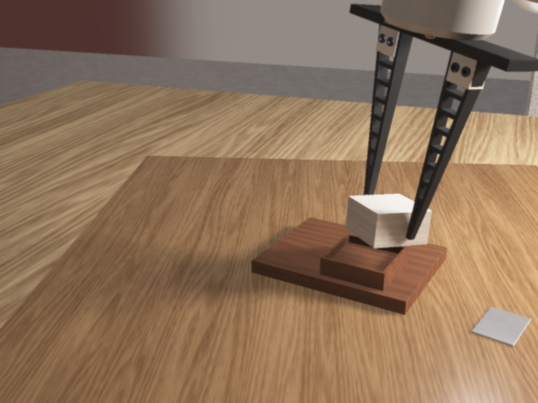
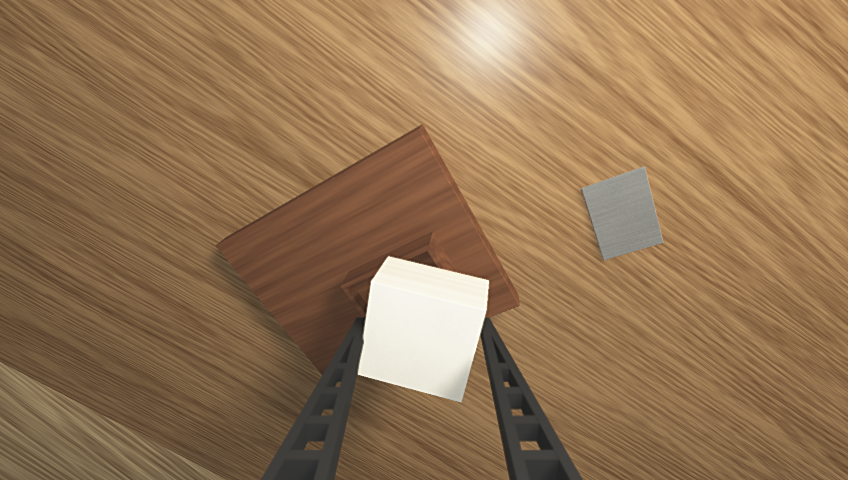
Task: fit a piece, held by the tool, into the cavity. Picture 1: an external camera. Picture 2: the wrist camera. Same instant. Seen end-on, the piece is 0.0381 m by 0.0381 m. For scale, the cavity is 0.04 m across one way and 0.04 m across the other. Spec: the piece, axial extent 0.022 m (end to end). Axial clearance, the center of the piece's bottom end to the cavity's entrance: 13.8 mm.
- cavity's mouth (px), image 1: x=365, y=252
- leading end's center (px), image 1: x=385, y=235
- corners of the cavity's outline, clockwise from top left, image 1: x=324, y=257, x=349, y=235, x=404, y=247, x=382, y=271
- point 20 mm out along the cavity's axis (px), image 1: x=366, y=224
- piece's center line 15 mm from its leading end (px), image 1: x=387, y=213
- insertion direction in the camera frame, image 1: [0.00, 0.93, 0.37]
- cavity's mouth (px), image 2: x=410, y=306
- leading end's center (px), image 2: x=428, y=312
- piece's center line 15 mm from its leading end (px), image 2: x=421, y=333
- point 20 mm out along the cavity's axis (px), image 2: x=402, y=336
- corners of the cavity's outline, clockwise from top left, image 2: x=346, y=287, x=427, y=250, x=474, y=325, x=395, y=355
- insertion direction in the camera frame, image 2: [0.13, -0.44, 0.89]
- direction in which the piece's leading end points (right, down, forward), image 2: [0.18, -0.35, 0.92]
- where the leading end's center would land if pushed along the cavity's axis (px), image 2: x=432, y=292
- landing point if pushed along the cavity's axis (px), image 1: x=383, y=255
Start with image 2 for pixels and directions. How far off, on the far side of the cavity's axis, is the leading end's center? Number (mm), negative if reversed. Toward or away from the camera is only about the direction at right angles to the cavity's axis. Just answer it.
-9.7
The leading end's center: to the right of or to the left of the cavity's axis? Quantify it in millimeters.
7.7 mm right
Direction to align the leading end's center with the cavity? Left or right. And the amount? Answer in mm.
7.7 mm left
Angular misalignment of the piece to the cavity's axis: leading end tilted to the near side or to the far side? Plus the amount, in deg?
5° to the far side
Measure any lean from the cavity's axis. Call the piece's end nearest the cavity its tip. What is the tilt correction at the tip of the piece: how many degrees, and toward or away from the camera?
5° toward the camera
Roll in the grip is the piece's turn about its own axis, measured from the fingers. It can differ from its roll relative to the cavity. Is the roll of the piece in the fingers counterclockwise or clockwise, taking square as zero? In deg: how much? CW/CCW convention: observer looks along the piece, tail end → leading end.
10° clockwise
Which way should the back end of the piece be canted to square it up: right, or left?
It should be canted right.
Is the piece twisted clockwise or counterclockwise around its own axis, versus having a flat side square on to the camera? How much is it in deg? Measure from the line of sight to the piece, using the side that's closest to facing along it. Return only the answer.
6° counterclockwise
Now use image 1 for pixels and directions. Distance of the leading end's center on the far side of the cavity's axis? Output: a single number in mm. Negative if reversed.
-2.2
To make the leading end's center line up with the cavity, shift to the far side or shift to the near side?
far side
